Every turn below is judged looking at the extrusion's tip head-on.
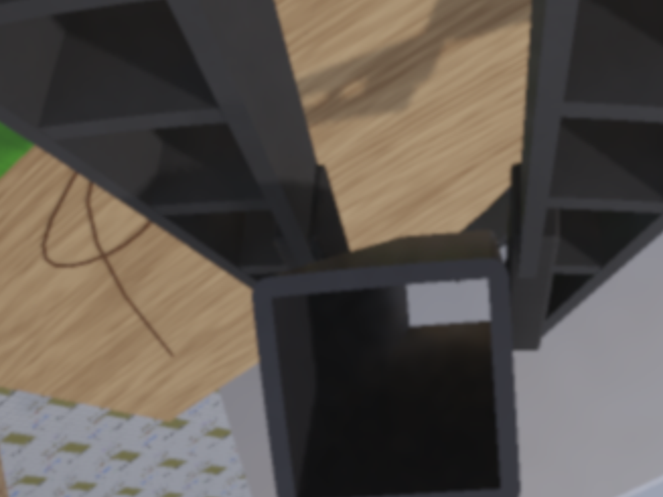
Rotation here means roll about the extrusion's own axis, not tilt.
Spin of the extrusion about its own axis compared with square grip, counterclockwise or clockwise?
clockwise
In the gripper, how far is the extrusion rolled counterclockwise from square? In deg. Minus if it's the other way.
-5
